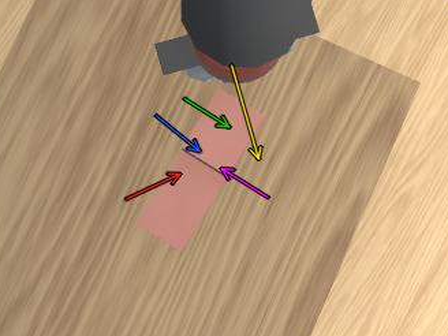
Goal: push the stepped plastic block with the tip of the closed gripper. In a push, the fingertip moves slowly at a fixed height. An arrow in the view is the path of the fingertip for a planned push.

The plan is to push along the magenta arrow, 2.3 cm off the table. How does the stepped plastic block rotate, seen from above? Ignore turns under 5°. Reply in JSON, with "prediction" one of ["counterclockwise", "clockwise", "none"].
{"prediction": "none"}

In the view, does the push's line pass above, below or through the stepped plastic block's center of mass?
Through it

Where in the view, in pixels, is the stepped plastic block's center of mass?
[207, 159]

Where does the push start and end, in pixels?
From [268, 197] to [221, 168]
